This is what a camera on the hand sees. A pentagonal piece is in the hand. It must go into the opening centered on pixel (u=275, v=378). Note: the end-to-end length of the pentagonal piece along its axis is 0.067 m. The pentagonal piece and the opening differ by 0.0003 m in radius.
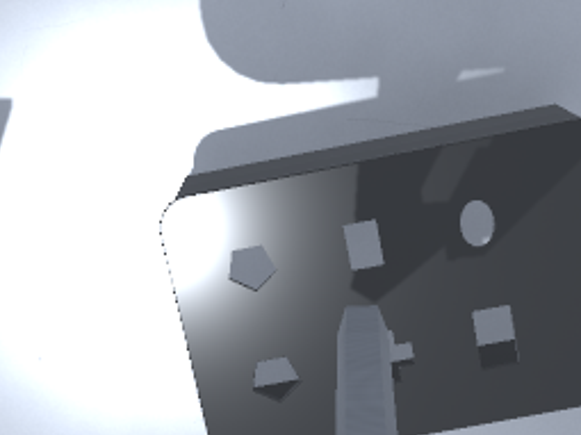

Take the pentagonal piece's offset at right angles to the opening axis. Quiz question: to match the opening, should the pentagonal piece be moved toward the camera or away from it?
Away from it
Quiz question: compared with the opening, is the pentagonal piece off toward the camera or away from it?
Toward it
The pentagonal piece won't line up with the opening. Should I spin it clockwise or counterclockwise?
Spin it 7° counterclockwise.
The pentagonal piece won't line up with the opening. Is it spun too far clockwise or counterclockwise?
It's spun 7° too far clockwise.
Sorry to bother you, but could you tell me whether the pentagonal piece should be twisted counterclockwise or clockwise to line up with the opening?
Counterclockwise
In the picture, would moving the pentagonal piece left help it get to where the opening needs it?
Yes
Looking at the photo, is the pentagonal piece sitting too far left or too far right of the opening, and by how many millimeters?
Too far right, 19 mm
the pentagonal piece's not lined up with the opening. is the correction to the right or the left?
to the left
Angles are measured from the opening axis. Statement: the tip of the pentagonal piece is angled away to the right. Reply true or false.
true
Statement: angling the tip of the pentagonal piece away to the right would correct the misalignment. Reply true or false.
false
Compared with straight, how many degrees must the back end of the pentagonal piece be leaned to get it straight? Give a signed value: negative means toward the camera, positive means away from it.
-5°
